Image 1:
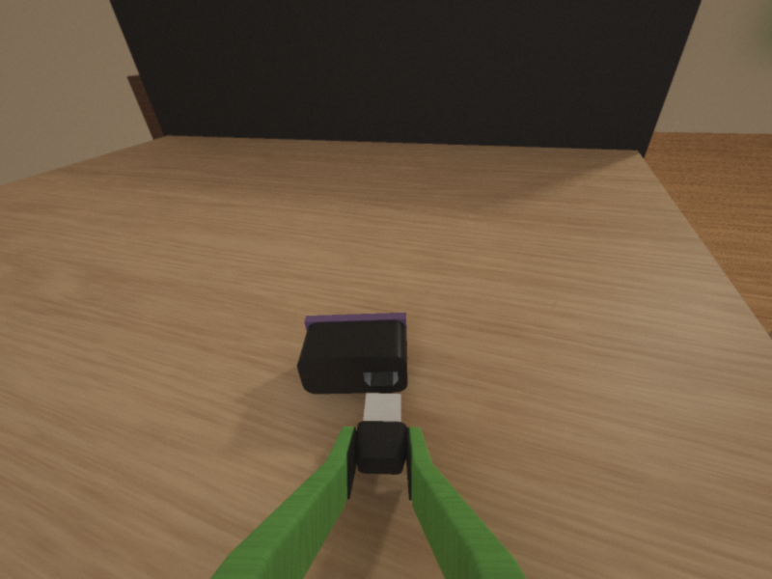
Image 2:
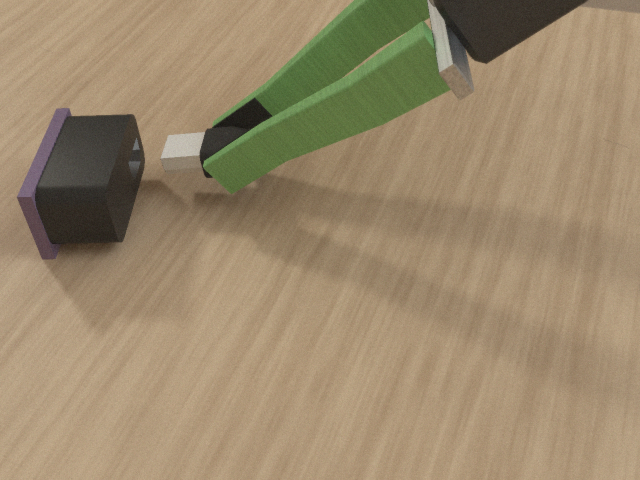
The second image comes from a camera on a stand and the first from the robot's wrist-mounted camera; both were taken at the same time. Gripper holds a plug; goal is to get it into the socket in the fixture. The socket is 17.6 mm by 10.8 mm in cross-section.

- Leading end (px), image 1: (383, 400)
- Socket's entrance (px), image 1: (381, 379)
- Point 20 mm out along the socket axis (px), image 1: (379, 412)
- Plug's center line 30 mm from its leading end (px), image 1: (380, 456)
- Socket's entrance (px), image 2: (135, 160)
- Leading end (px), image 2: (167, 156)
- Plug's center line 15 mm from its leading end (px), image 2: (201, 153)
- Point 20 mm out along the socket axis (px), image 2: (182, 158)
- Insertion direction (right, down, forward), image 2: [-1.00, 0.02, 0.06]
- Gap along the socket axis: 13.3 mm
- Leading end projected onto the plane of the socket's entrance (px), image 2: (136, 157)
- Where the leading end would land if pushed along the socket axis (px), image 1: (384, 378)

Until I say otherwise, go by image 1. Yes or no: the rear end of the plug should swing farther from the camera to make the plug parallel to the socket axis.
Yes

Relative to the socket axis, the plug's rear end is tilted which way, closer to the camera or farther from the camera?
Closer

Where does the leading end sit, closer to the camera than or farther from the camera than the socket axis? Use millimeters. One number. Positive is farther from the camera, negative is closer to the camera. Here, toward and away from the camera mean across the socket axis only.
-0.3

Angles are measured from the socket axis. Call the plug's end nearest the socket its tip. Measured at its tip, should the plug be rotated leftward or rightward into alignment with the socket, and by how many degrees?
Leftward, 2°

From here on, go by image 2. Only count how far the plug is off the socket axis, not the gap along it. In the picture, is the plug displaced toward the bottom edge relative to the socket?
No

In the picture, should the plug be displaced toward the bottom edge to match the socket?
Yes
